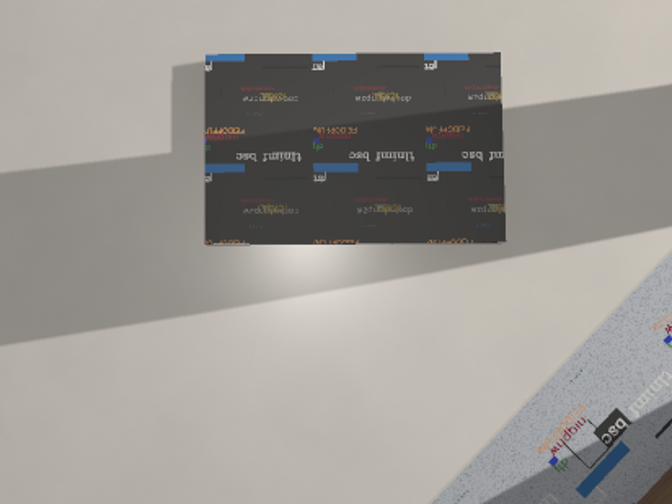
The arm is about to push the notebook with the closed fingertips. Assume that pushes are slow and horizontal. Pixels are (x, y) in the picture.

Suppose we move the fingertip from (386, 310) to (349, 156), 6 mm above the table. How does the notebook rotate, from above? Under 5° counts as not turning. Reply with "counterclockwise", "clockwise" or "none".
none
